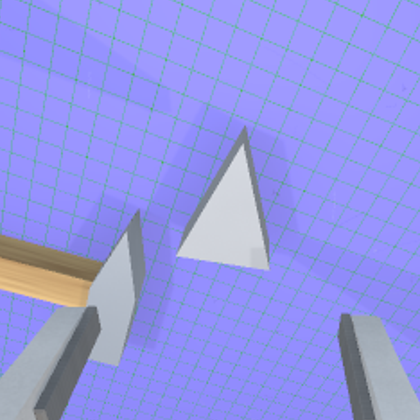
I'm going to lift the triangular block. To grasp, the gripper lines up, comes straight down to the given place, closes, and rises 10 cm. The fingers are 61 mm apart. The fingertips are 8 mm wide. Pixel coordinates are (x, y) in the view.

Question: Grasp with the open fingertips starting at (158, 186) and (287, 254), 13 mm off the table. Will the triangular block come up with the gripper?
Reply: Yes.
